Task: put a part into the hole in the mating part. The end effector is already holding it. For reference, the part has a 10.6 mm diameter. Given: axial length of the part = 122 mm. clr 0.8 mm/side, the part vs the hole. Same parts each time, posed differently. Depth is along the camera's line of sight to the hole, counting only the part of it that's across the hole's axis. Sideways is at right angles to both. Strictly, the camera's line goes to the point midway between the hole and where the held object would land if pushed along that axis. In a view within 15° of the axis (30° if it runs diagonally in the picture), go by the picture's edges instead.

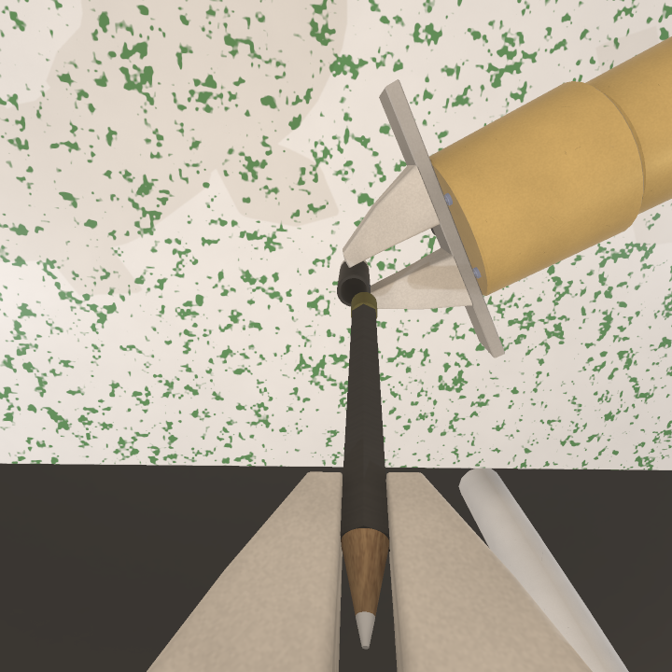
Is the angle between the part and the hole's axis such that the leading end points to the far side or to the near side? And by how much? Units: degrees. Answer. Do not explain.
near side, 5.0°
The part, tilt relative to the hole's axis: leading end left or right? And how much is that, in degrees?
right, 0.6°

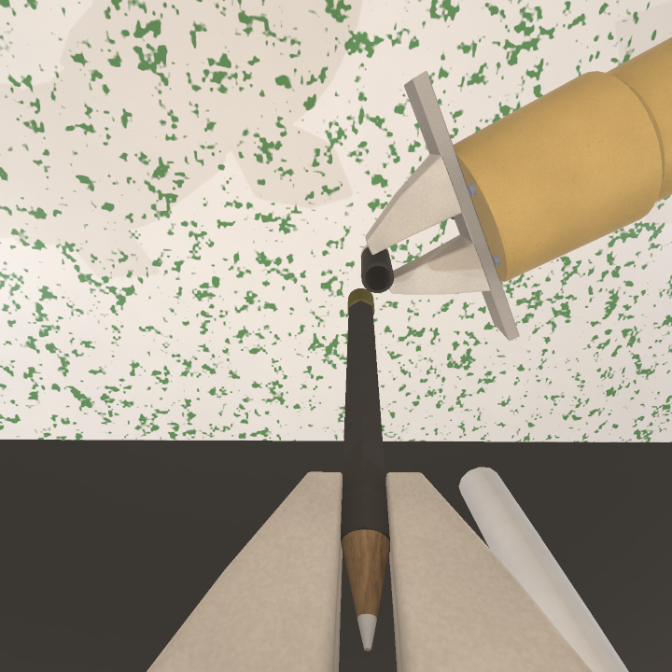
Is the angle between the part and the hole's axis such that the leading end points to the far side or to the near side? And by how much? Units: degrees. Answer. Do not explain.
near side, 2.4°

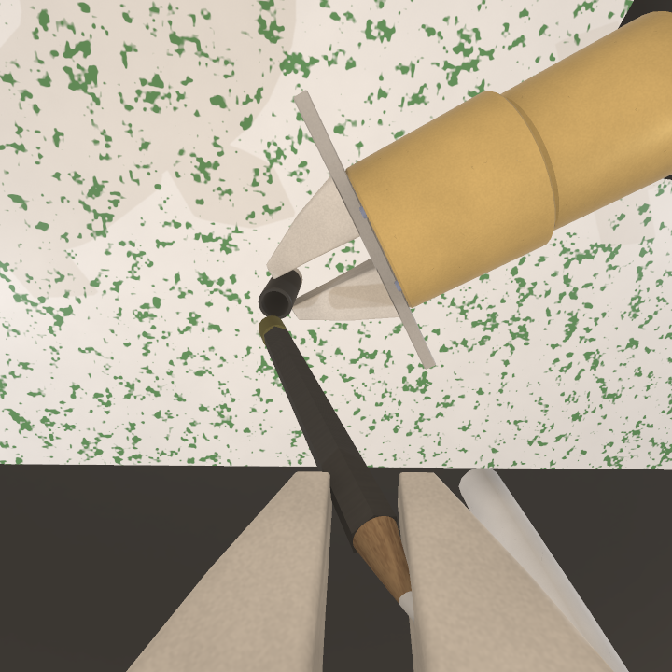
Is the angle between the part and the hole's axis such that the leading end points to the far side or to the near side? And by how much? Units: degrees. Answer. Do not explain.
far side, 12.6°
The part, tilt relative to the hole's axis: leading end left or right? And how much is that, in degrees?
left, 18.8°

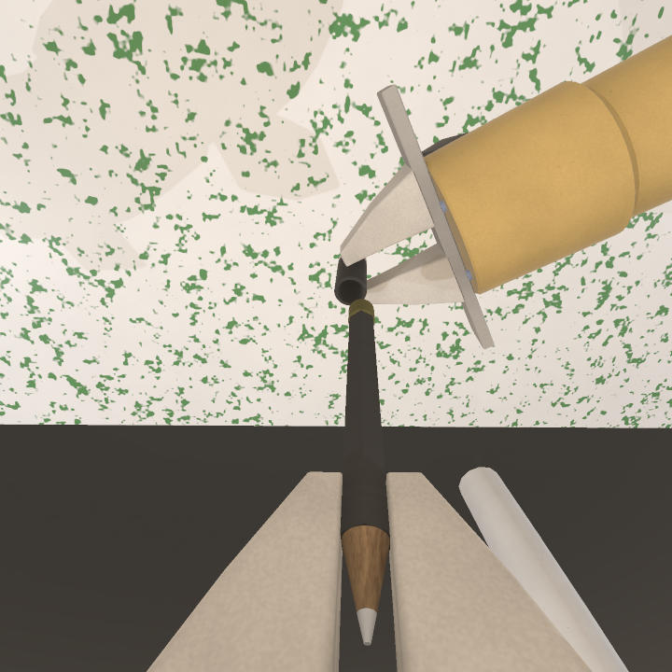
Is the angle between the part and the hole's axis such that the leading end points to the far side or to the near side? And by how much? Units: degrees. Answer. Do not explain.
far side, 5.5°
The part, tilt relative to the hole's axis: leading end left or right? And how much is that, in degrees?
left, 0.7°

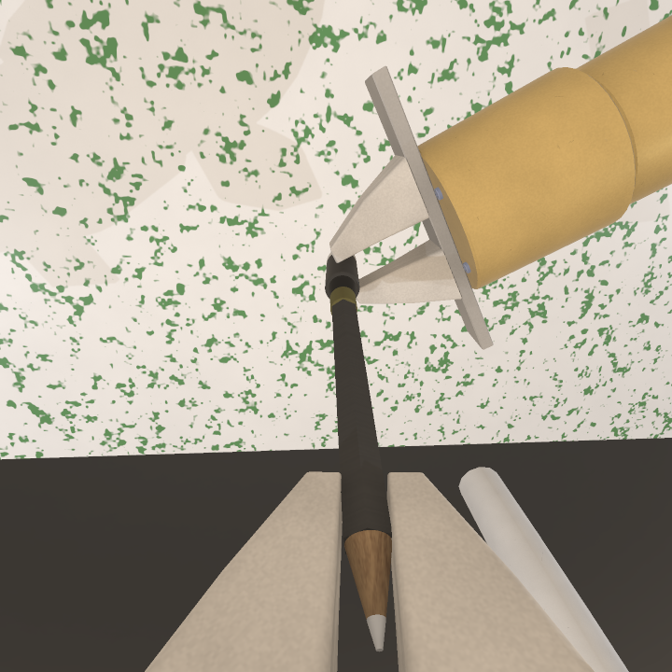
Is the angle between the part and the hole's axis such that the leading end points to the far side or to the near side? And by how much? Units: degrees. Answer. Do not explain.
near side, 2.5°
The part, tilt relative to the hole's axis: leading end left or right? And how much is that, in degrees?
left, 1.9°

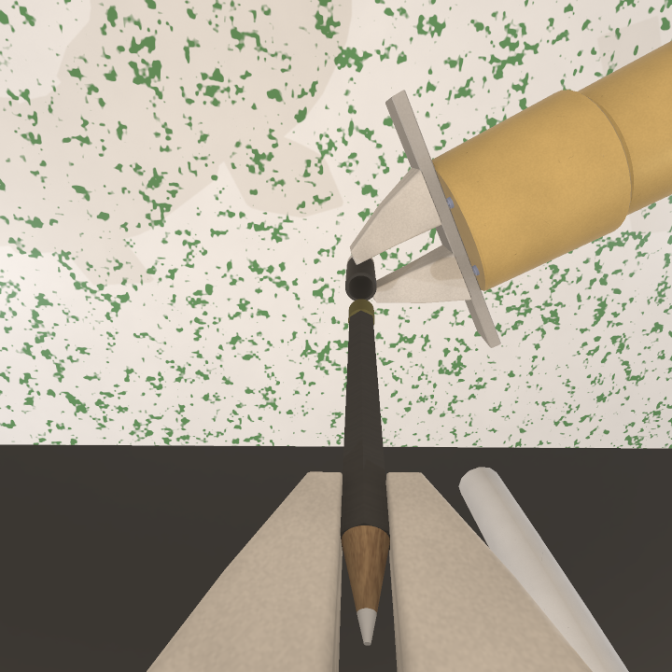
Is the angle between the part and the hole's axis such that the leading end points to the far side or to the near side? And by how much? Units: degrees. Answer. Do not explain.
0.0°
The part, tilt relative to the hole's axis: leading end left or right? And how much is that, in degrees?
0.0°

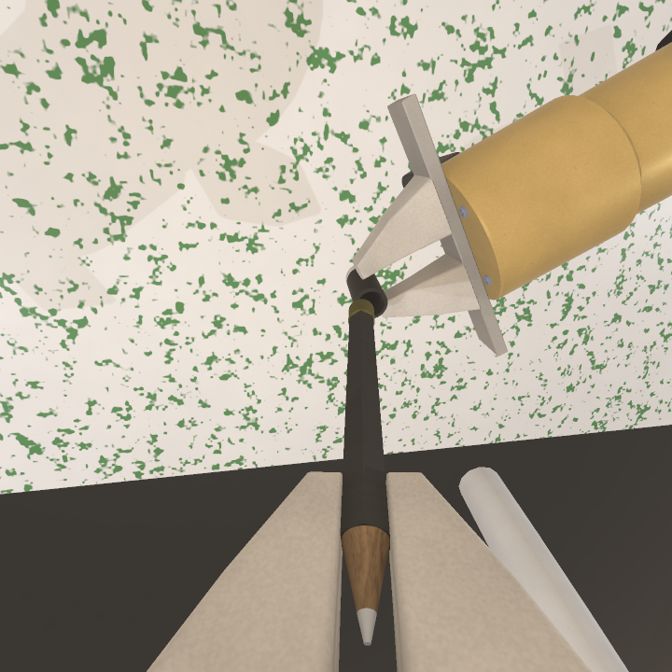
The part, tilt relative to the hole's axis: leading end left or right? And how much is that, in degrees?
right, 7.4°

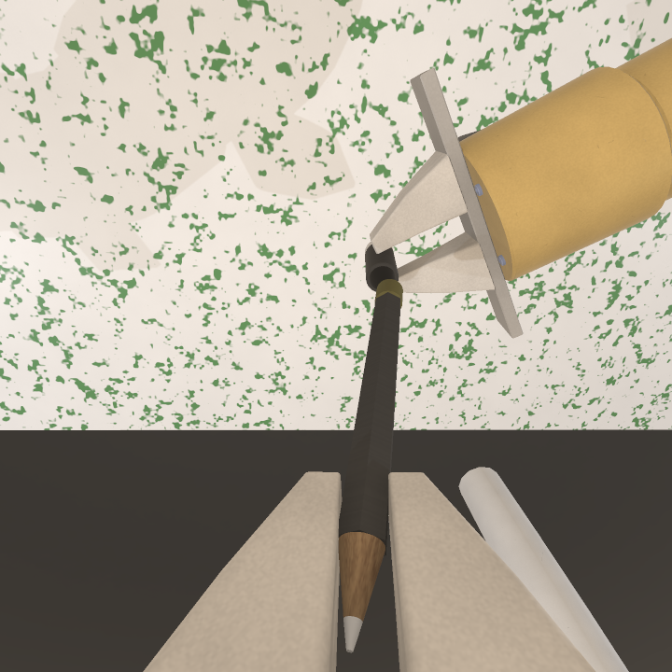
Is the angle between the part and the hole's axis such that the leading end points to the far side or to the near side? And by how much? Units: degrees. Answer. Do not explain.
near side, 1.3°
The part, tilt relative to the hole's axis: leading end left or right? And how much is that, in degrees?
right, 7.1°
